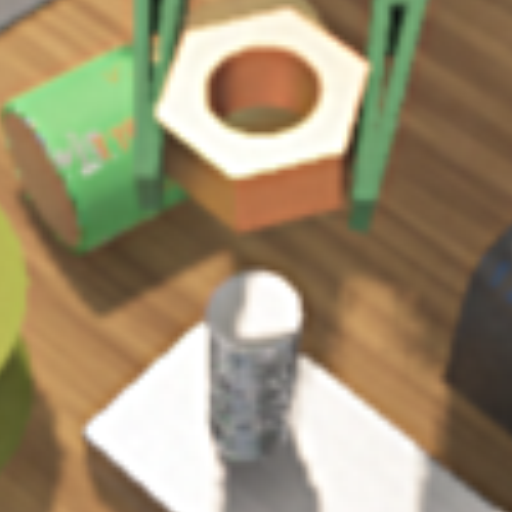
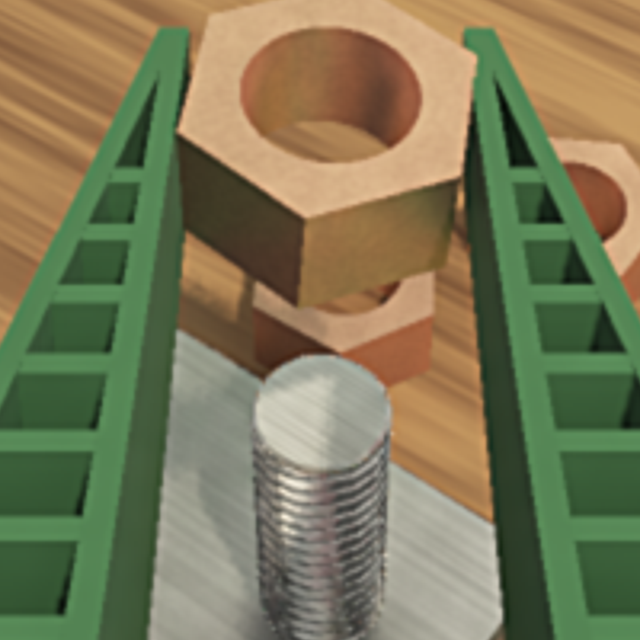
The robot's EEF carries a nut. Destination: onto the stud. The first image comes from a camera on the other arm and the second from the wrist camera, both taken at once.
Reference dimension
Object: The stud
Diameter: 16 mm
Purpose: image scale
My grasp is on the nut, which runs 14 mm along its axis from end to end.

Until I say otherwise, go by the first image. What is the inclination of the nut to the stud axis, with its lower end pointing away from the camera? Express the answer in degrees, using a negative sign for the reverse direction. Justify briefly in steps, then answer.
If it were straight, the nut would be seen about 36° from end-on
It's seen about 37° from end-on
Its rear end leans 37 - 36 = 1° away from the camera, so its lower end points toward the camera
Final answer: -1

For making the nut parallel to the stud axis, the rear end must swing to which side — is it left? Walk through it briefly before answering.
Lower end at [264, 150]
10 mm back along its center line: [262, 106]
If it were straight, that would be at [267, 108]
The difference has a component of 4.3 px left
At about 7.23 px/mm, that's 4.3 / 7.23 = 0.6 mm
Its rear end leans asin(0.6 / 10) = 3° that way, so its lower end points right
Final answer: no

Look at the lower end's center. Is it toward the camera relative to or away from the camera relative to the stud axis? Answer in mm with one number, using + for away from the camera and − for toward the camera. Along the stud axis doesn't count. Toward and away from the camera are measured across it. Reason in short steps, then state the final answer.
The first image: lower end at [264, 150], stud at [253, 311]
The second image: lower end at [322, 187], stud at [321, 409]
Let g be the gap along the axis, d the offset away from the first image's camera, and s the offset to the right in the first image
s ≈ 0.0 mm
In the first image it looks 23.1 mm out along the axis: 0.51 g + 0.86 d = 23.1
In the second image it looks 20.9 mm out along the axis: 0.56 g - 0.83 d - 0.04 s = 20.9
Solving: g = 41.1 mm, d = 2.5 mm
Final answer: 2.5
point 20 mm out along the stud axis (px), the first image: [258, 244]
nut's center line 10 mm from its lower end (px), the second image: [328, 118]
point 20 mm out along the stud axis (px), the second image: [321, 298]
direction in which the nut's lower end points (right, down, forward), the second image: [-0.06, 0.73, 0.68]
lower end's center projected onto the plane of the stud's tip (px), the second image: [322, 429]
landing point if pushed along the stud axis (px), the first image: [254, 298]

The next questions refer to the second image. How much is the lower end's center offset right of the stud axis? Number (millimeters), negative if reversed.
0.1
